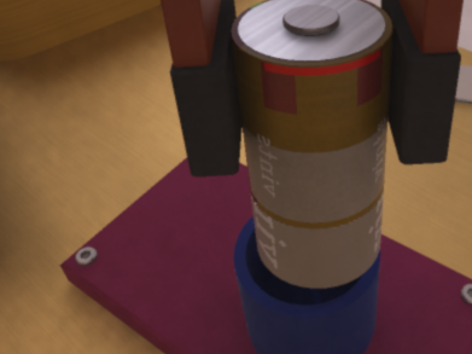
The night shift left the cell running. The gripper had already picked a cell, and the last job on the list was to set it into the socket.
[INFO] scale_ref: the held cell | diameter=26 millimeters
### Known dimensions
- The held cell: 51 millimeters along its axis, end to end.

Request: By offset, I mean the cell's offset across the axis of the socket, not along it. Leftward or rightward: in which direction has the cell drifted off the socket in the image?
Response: Rightward

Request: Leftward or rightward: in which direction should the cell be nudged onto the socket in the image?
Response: Leftward

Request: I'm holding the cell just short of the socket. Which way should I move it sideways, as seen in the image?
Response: Left.

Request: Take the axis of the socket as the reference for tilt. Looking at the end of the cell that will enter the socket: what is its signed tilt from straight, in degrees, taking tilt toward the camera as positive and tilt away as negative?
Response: 5°

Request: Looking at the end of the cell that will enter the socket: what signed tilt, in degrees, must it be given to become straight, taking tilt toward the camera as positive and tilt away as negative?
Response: -5°

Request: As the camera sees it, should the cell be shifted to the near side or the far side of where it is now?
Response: the far side
